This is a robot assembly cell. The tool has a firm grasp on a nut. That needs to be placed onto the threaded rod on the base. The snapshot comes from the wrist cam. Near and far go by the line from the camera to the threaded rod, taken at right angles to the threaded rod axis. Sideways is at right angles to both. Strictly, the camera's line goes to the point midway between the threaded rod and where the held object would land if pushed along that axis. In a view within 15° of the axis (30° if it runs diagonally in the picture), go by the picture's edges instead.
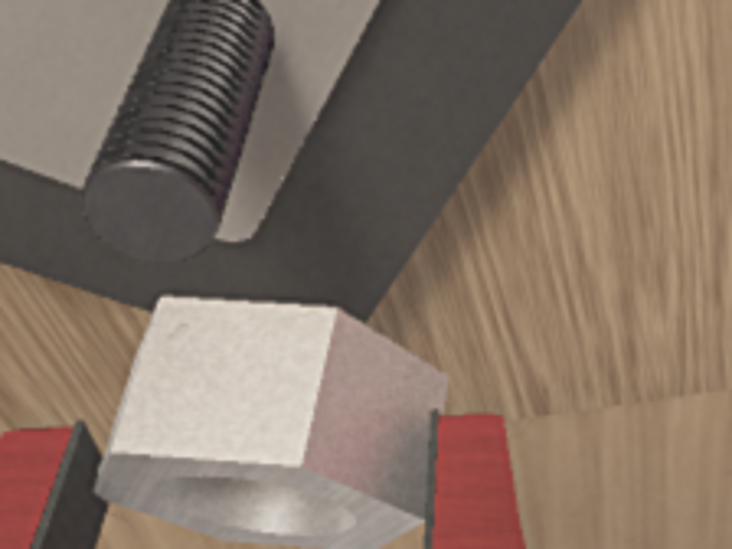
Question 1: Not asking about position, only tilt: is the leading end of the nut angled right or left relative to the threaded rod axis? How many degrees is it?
right, 1 degree

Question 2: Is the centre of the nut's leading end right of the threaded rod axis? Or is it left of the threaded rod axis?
right

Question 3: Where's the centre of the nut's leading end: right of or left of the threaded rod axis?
right

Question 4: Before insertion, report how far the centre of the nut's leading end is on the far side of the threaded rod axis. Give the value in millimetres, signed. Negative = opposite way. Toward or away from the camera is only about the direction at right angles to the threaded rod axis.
-14.5

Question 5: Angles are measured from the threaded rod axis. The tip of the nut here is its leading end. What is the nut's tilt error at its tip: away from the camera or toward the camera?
The tip is off by 20° toward the camera.

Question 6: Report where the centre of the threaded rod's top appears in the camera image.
[150, 215]

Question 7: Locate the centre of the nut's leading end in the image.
[291, 363]

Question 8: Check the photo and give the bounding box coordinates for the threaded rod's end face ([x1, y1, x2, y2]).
[84, 166, 214, 261]

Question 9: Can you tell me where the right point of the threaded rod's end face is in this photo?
[213, 232]

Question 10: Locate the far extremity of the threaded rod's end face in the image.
[140, 258]

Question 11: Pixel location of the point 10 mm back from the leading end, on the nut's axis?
[266, 467]

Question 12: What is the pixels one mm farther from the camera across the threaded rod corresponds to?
6.3

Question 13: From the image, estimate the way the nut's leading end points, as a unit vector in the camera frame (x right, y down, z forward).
[0.08, -0.87, 0.49]

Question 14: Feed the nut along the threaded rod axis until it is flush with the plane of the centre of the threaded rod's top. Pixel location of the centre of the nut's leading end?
[329, 165]

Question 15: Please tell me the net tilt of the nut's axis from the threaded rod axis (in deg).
20 degrees
